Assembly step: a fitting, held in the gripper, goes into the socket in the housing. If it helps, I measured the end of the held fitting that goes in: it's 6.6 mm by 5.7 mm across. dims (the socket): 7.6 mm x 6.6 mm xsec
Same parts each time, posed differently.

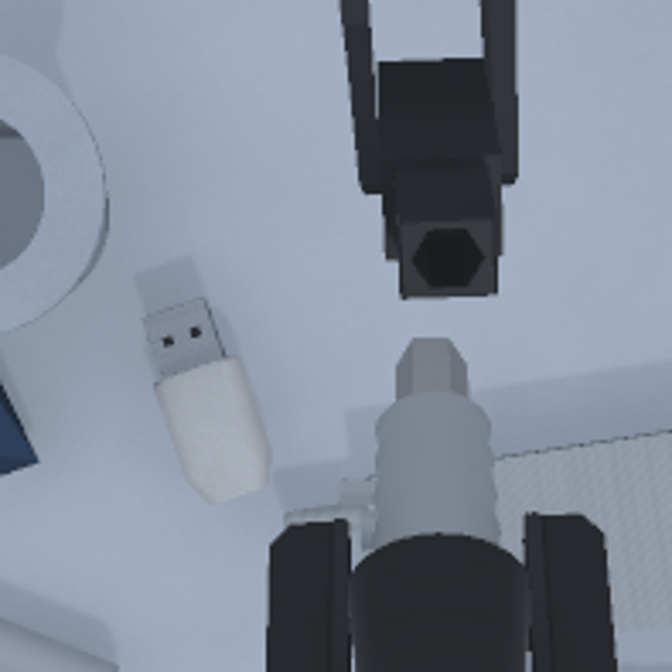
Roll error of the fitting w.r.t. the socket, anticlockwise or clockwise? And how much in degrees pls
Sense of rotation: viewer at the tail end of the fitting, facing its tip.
0.0°

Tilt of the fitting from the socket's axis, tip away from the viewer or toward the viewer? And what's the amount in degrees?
0.8° away

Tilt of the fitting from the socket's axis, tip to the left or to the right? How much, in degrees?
1.3° right

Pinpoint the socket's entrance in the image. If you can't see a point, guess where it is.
[448, 259]

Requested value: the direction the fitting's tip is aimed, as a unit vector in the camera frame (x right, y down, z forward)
[-0.02, -0.55, 0.84]

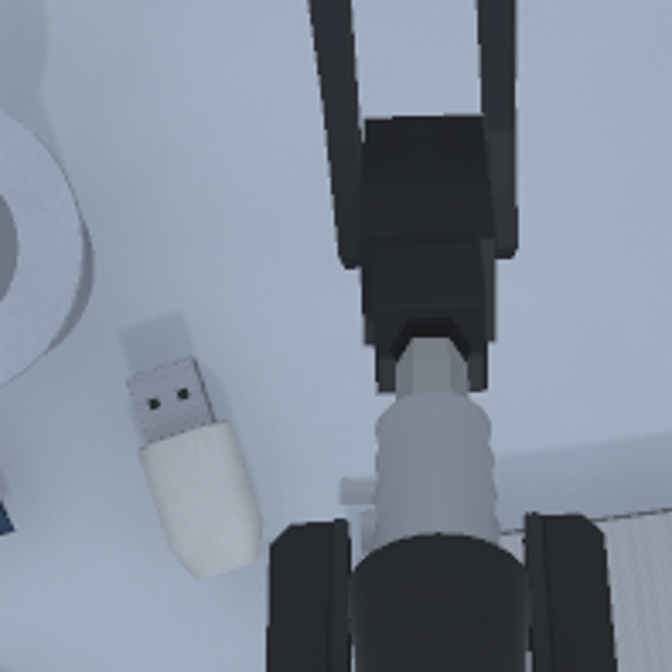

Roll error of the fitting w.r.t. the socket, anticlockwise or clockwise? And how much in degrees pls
0.0°

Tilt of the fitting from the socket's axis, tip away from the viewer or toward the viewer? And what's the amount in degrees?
0.0°

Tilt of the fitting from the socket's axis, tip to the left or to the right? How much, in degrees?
0.0°

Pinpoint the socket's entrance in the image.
[430, 350]

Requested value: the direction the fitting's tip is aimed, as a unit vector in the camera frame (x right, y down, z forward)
[-0.02, -0.55, 0.84]

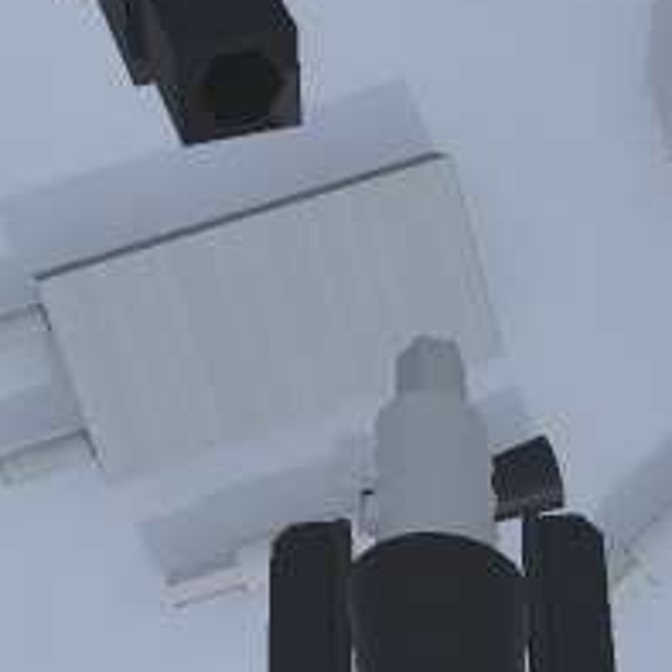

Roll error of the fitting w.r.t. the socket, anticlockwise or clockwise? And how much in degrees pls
15.4° clockwise

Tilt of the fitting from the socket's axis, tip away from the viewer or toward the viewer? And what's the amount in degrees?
19.0° away

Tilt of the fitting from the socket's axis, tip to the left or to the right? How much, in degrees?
12.3° right

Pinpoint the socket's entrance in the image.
[240, 90]

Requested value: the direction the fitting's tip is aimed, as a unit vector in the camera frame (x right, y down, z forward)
[-0.02, -0.55, 0.84]

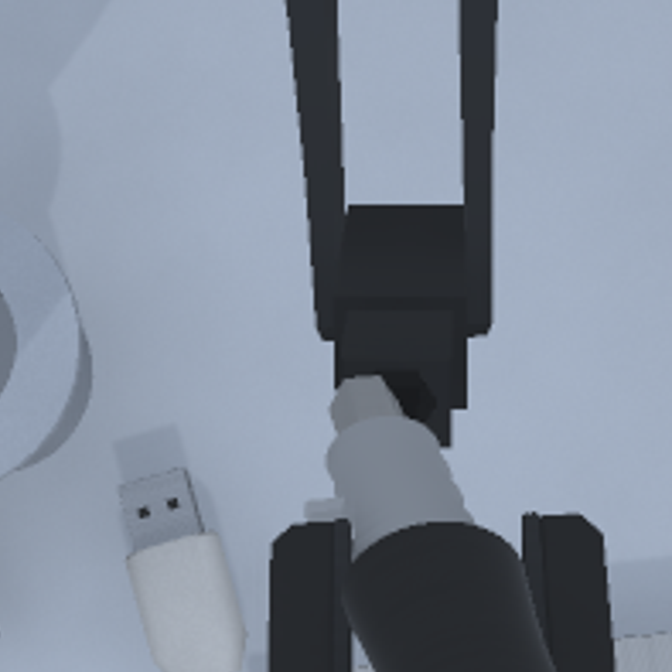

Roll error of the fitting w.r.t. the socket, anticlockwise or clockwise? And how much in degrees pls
1.5° anticlockwise

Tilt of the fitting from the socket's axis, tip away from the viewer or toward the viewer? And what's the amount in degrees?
1.5° away

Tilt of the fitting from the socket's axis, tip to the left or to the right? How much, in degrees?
10.7° left

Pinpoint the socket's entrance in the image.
[397, 404]

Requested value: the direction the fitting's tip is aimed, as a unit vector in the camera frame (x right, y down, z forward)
[-0.18, -0.43, 0.88]

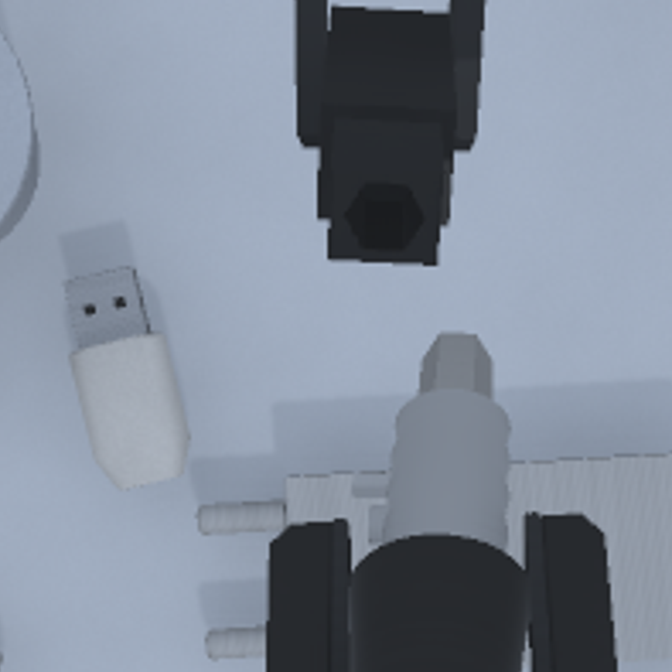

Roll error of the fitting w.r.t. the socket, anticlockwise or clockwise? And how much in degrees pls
3.1° anticlockwise

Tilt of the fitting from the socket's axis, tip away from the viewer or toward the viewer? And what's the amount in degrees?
0.9° toward

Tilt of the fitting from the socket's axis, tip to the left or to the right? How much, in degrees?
3.7° right

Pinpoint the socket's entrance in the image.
[384, 218]

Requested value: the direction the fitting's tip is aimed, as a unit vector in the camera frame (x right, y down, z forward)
[0.05, -0.56, 0.83]

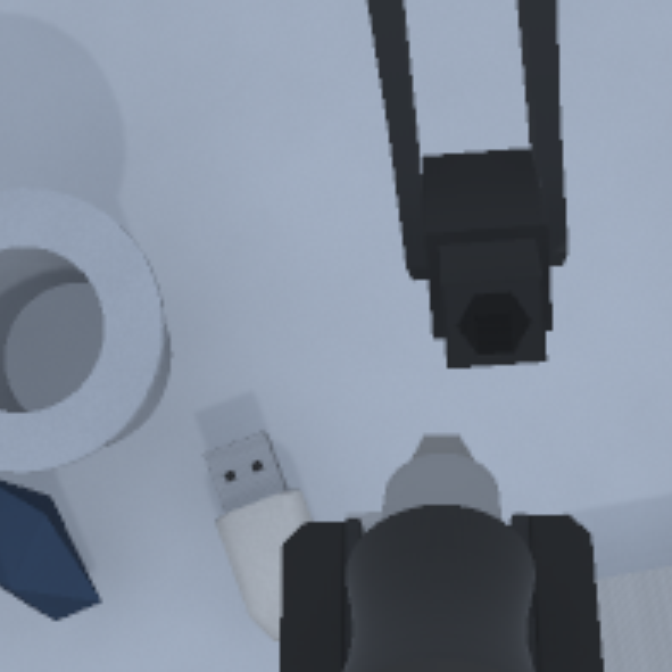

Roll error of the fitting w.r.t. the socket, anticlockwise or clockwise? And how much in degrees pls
2.6° clockwise

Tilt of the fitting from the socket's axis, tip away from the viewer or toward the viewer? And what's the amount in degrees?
11.8° away

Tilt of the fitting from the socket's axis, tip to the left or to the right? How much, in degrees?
0.1° right

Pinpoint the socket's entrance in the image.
[494, 324]

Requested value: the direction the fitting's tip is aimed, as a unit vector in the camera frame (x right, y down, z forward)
[0.01, -0.26, 0.97]

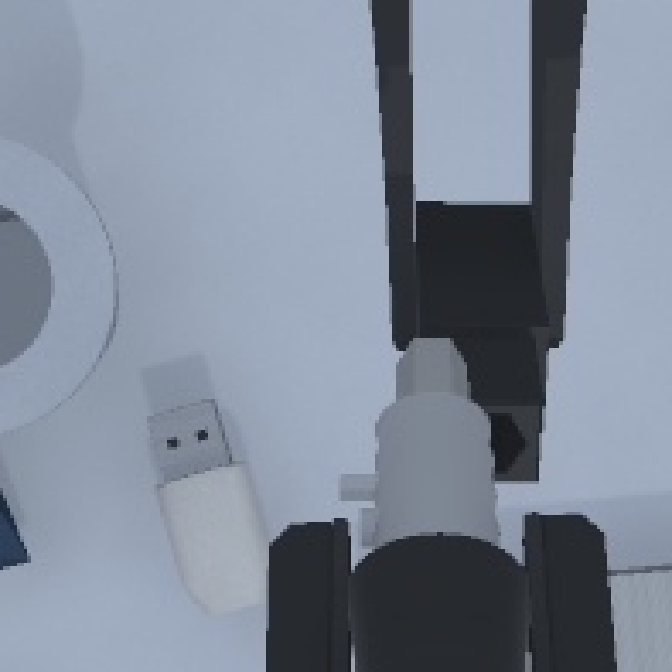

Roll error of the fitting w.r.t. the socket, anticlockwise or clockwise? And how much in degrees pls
0.3° anticlockwise

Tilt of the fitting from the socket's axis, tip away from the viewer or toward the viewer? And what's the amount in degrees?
0.0°

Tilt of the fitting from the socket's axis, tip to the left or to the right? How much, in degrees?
0.0°

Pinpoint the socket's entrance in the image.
[487, 443]

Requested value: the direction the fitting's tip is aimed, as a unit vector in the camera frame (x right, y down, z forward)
[-0.02, -0.55, 0.84]
